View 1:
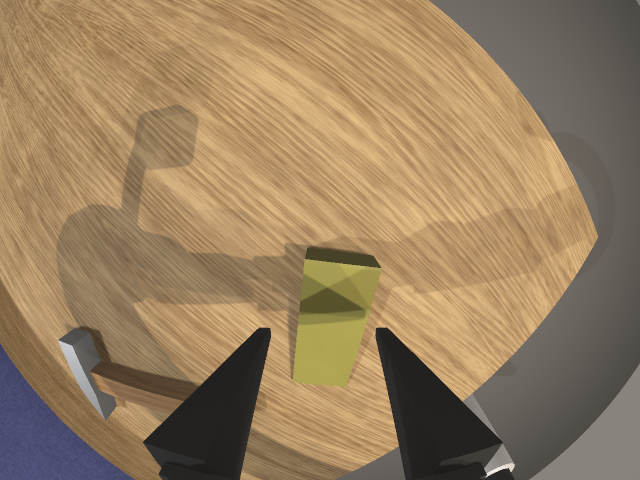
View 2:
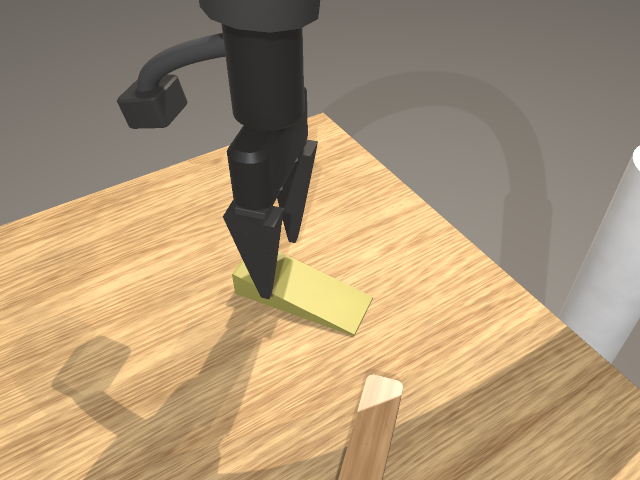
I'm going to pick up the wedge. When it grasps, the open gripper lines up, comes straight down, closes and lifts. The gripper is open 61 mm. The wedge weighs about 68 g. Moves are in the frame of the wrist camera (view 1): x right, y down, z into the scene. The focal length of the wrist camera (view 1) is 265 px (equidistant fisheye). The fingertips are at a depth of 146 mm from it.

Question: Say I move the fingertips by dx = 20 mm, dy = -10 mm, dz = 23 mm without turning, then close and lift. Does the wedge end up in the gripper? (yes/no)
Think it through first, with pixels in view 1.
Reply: Open fingertips: (307, 306) and (398, 304)
Their height above the table: 12 mm
Way in: a finger hits the wedge at (306, 308).
Answer: no
